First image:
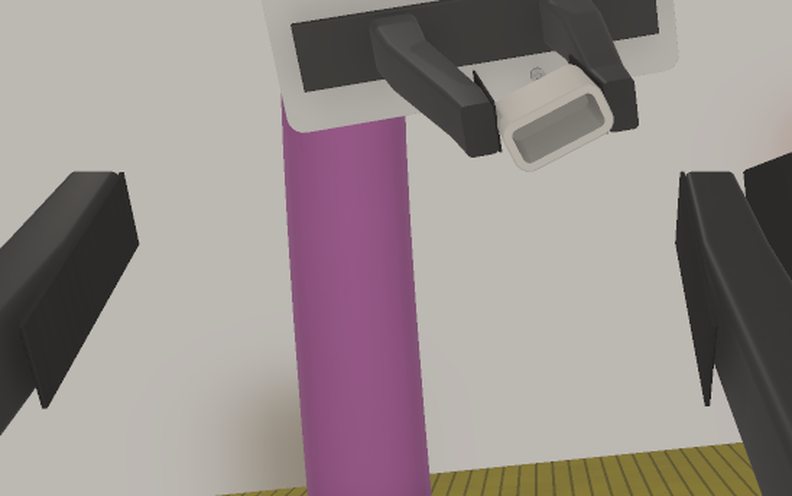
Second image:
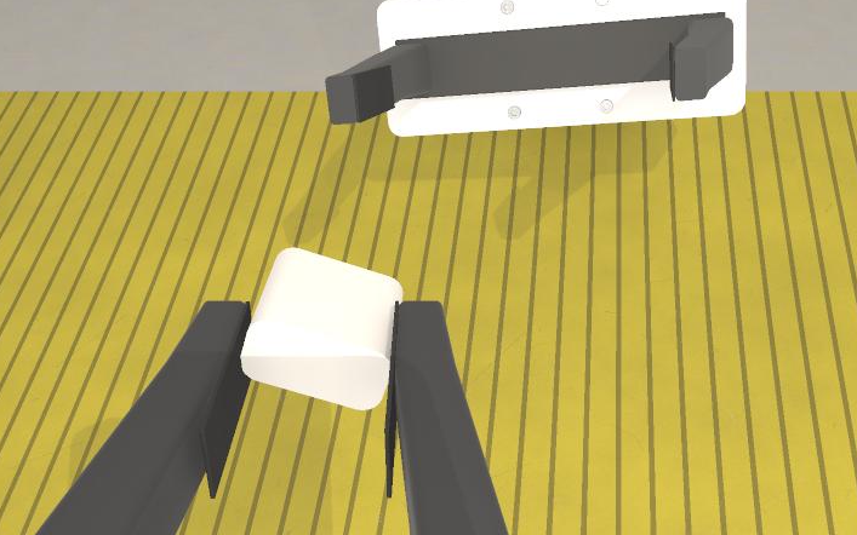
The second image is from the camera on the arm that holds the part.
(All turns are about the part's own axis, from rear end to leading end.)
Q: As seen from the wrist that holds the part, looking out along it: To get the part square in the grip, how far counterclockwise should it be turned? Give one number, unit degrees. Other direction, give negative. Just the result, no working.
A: 19

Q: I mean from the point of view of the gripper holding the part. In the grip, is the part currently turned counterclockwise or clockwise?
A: Clockwise

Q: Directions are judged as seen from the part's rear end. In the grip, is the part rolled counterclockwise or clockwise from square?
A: Clockwise

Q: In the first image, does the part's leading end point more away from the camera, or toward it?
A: Toward

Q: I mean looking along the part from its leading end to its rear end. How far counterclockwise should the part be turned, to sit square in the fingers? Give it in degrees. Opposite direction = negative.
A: -19
